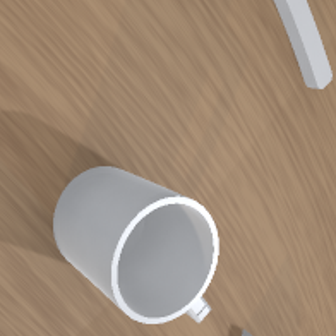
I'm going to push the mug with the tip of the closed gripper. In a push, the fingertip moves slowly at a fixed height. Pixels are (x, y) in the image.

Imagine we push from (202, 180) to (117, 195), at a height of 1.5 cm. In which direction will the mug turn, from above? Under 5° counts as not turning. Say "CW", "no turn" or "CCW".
CCW
